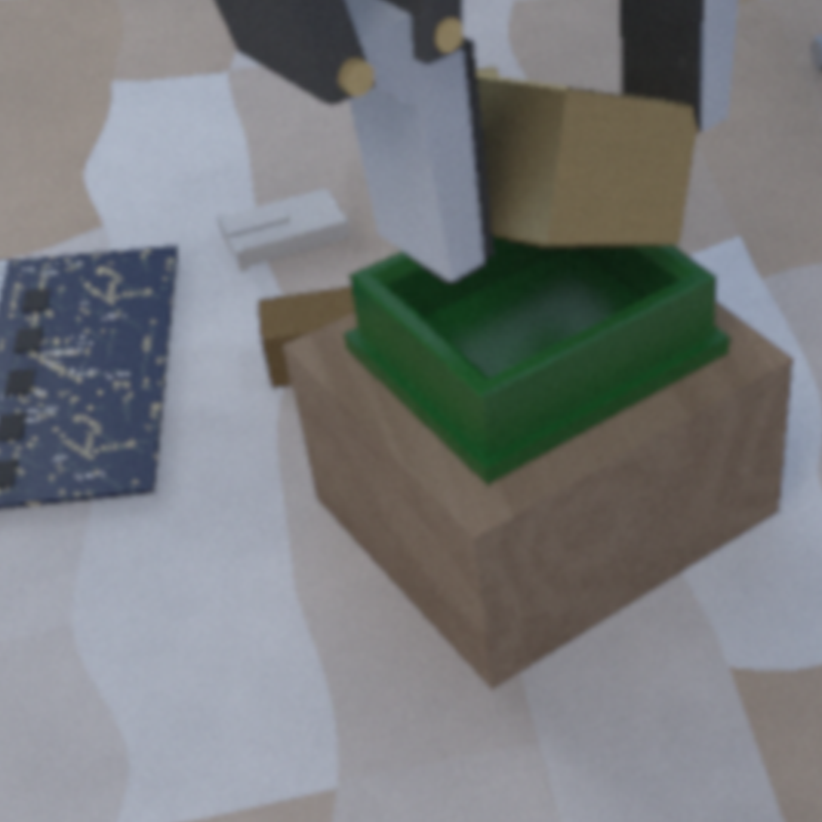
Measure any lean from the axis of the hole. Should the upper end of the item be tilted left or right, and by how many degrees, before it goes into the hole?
Left, 11 degrees
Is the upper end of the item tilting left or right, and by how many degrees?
Right, 11 degrees
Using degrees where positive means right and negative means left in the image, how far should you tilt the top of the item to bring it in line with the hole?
-11°
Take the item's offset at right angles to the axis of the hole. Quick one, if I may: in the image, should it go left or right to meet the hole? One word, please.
left
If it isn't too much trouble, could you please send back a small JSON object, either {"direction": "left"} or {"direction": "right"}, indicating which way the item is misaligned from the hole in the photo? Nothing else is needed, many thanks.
{"direction": "right"}
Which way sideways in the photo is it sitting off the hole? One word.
right
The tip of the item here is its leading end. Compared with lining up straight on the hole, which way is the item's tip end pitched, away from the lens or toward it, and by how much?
Toward the lens, 31°
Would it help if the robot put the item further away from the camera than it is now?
Yes
